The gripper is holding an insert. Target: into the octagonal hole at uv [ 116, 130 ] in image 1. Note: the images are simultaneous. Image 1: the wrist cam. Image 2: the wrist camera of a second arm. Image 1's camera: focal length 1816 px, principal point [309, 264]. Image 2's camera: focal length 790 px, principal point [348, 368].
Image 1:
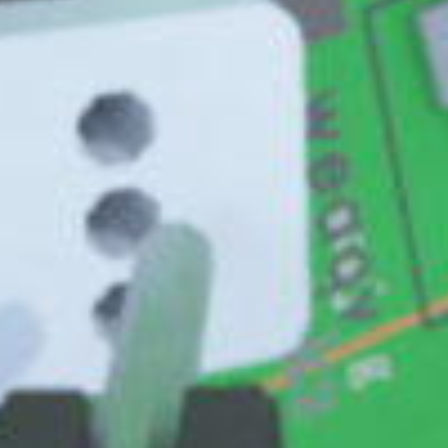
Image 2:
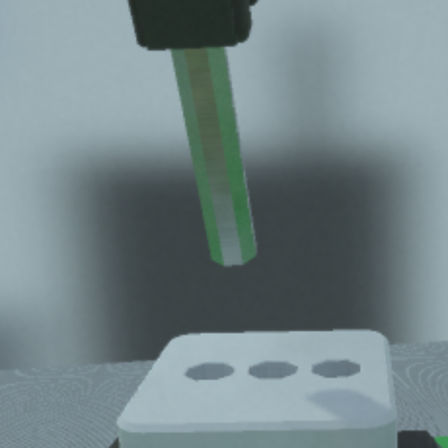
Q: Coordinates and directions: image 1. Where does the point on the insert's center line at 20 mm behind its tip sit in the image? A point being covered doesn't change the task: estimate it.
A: [159, 343]
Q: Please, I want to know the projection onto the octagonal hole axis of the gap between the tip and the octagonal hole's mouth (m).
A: 0.0217
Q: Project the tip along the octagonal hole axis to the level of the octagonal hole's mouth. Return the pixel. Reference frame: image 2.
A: [243, 369]
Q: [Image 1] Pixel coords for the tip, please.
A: [175, 256]
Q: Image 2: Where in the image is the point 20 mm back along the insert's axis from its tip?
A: [215, 145]
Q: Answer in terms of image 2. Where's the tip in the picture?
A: [234, 252]
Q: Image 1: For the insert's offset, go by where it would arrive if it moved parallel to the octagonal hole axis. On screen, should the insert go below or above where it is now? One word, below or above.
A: above
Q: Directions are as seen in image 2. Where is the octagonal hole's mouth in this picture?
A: [210, 370]
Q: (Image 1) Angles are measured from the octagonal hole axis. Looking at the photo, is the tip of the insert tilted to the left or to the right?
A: To the right.
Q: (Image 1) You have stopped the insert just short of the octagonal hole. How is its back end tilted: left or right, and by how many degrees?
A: Left, 21°
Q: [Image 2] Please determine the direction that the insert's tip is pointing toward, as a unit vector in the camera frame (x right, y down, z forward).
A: [0.05, 0.75, 0.66]
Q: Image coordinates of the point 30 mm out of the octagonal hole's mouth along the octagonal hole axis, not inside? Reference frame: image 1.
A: [194, 233]
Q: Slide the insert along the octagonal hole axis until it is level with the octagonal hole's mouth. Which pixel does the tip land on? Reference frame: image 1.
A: [121, 180]
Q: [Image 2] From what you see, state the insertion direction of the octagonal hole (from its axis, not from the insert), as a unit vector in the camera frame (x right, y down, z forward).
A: [0.03, 0.93, 0.36]
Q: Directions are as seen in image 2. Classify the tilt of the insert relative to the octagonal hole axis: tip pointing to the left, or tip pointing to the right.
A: right
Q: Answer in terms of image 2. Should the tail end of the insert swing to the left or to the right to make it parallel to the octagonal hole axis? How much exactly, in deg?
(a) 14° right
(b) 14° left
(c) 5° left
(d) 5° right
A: d
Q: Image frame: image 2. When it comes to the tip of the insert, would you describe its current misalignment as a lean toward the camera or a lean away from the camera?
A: Away
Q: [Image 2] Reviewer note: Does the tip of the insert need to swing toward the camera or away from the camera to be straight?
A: The tip needs to swing 20° toward the camera.
